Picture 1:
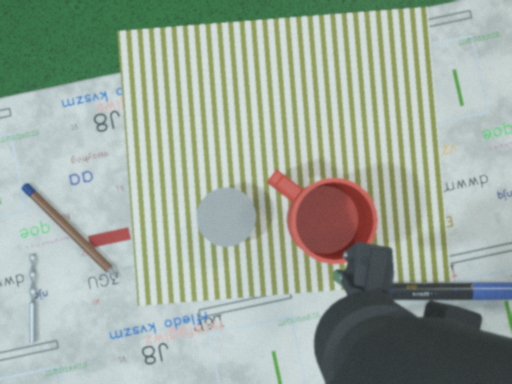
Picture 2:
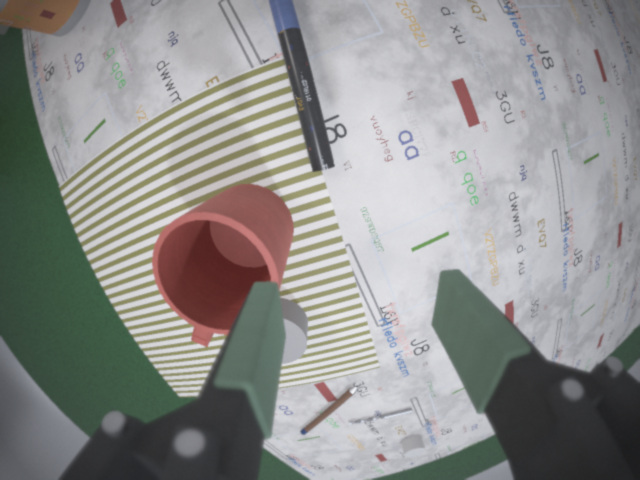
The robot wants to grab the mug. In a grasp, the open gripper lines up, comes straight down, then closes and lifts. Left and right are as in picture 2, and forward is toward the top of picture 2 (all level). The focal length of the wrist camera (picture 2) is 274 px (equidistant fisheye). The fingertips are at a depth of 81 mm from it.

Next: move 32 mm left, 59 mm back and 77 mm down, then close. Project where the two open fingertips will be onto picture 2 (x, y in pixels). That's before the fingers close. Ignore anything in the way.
(254, 316) and (326, 313)

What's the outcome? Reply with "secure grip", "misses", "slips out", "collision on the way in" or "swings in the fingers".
misses

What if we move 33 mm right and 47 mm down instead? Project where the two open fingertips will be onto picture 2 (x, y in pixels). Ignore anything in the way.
(366, 251) and (458, 245)

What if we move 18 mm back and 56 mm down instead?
(297, 277) and (389, 271)
